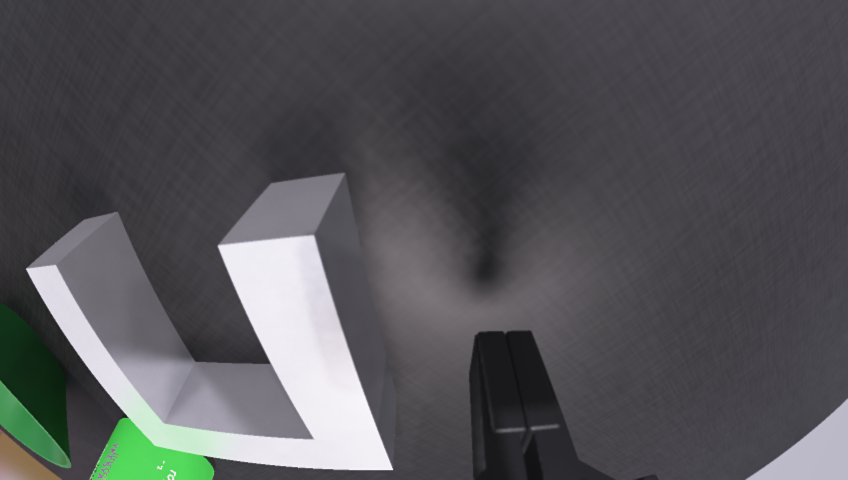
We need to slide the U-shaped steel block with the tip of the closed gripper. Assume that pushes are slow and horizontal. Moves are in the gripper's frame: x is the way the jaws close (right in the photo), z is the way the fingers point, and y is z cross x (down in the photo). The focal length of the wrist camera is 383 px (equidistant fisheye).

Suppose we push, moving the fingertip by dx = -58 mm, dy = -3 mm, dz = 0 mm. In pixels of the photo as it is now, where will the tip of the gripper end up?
[291, 343]

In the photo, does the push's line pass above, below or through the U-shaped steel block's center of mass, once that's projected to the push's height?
Above it

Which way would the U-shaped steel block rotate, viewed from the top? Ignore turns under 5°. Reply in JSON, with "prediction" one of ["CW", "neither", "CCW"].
{"prediction": "CCW"}
